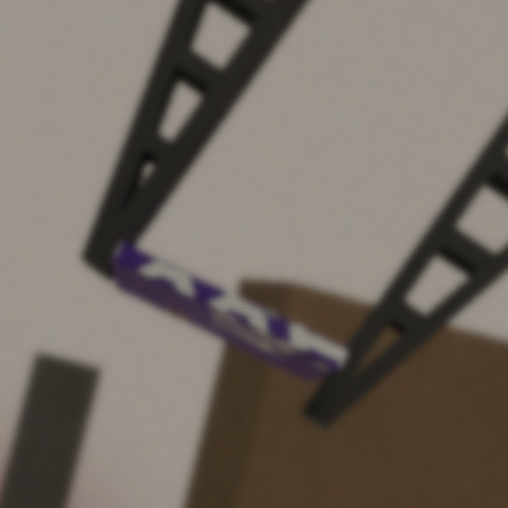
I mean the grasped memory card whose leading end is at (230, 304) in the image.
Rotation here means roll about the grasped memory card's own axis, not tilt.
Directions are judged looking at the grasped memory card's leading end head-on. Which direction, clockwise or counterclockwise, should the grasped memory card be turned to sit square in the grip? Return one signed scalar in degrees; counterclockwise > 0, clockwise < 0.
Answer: -9
